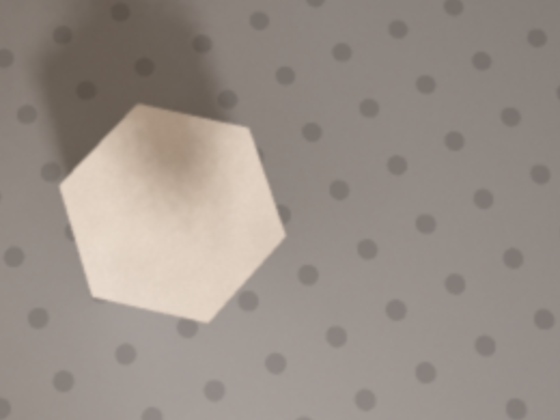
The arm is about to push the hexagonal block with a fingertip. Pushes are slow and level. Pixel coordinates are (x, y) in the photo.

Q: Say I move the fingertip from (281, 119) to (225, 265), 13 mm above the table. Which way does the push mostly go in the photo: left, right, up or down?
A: down

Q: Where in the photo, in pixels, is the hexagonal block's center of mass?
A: (169, 220)

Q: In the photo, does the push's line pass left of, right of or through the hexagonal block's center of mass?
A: Right of it

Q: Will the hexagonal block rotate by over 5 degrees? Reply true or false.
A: true
